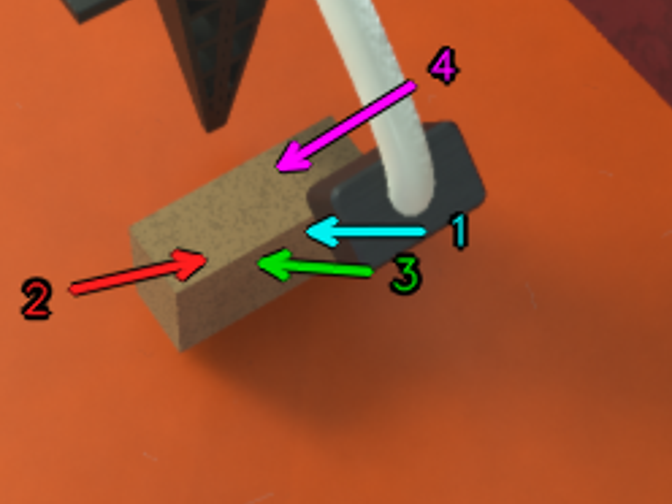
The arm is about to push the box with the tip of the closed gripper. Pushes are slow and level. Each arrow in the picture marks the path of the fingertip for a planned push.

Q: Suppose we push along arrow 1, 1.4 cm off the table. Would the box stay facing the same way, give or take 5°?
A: No
